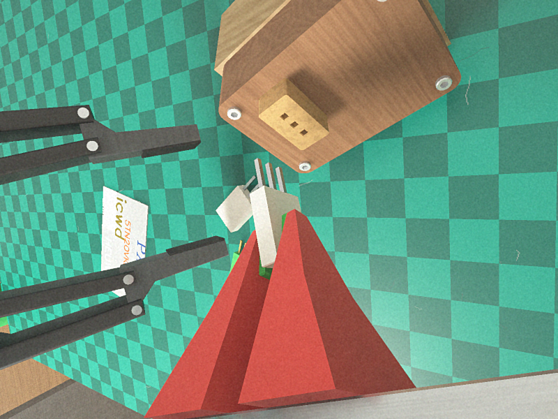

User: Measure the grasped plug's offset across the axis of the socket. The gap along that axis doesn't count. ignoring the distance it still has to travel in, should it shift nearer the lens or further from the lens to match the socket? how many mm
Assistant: nearer the lens, 2.8 mm
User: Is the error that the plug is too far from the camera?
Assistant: Yes
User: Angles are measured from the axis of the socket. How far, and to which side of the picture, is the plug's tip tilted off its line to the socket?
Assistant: 9° to the left
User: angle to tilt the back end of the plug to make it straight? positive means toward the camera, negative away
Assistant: +12°
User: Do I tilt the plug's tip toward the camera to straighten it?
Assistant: No.
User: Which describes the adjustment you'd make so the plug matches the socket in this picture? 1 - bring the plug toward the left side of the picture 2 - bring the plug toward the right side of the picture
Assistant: 2
